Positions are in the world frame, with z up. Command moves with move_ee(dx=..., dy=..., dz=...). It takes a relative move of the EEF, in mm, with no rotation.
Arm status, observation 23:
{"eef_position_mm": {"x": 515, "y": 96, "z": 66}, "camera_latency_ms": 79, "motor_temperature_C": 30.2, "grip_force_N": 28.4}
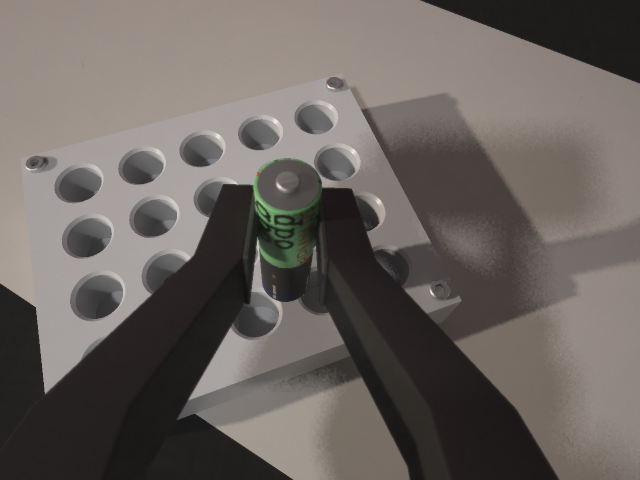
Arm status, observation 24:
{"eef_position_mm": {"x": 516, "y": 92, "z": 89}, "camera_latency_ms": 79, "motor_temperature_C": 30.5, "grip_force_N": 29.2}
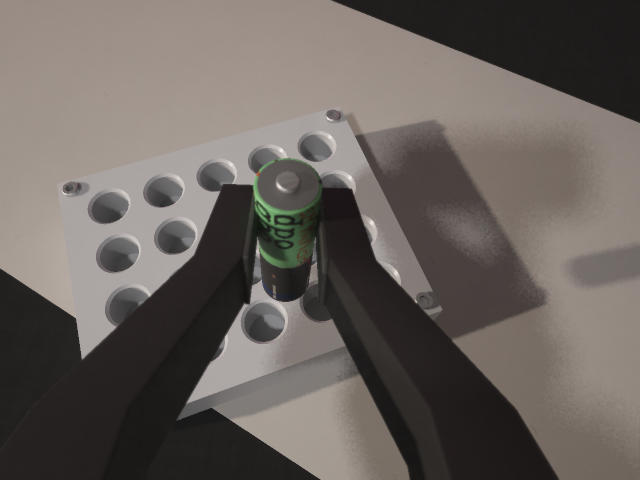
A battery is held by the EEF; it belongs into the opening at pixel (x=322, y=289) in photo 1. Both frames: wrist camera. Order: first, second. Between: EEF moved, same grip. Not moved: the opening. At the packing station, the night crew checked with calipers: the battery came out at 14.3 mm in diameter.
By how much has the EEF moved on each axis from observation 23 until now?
{"x": 1, "y": -4, "z": 23}
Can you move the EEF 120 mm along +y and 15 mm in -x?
move_ee(dx=-15, dy=120, dz=0)
